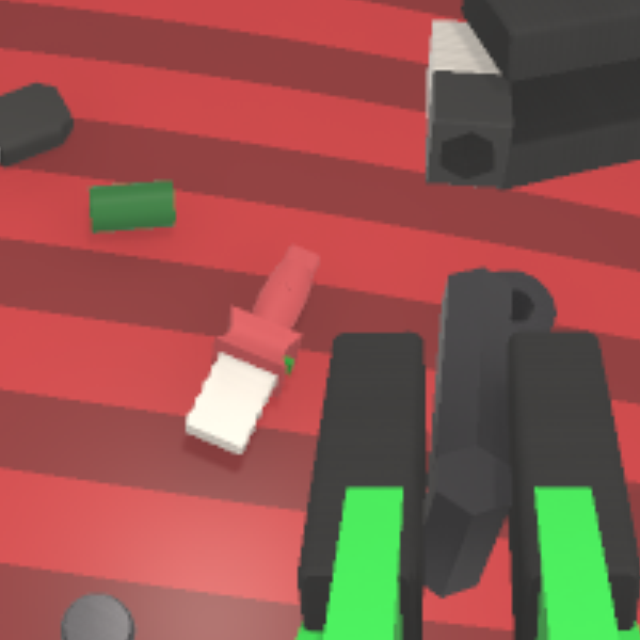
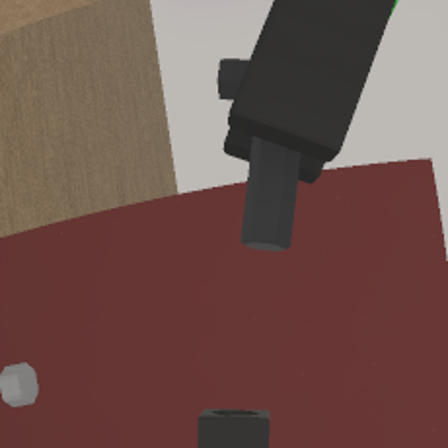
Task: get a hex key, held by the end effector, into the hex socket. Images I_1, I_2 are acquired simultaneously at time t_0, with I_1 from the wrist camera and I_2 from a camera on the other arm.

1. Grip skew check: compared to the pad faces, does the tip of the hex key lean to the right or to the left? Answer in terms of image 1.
right
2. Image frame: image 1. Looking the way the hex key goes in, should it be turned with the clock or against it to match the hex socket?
Against it
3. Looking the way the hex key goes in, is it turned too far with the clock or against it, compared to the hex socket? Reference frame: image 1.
With it
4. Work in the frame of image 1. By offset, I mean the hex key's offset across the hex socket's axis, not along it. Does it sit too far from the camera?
No.
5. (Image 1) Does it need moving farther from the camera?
Yes.
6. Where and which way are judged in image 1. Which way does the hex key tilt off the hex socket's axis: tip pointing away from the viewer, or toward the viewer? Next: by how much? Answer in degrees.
away, 5.7°
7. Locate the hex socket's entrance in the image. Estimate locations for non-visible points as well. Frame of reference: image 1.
(468, 156)
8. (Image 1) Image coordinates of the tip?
(476, 290)
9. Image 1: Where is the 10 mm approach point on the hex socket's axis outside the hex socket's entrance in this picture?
(470, 206)
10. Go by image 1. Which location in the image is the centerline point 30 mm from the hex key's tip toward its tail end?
(466, 497)
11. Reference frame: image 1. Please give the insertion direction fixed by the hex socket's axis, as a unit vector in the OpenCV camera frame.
[0.01, -0.84, 0.55]
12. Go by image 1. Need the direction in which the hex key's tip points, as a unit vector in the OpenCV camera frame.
[0.07, -0.78, 0.63]
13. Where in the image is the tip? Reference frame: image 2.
(264, 246)
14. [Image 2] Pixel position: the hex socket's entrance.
(235, 412)
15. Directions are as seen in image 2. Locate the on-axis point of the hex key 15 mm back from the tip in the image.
(274, 163)
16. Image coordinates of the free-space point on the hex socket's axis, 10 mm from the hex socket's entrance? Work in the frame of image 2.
(236, 354)
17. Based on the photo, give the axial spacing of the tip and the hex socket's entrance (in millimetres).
29 mm
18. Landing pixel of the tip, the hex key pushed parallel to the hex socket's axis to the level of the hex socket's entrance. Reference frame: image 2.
(260, 413)
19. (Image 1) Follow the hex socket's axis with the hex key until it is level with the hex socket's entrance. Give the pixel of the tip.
(470, 131)
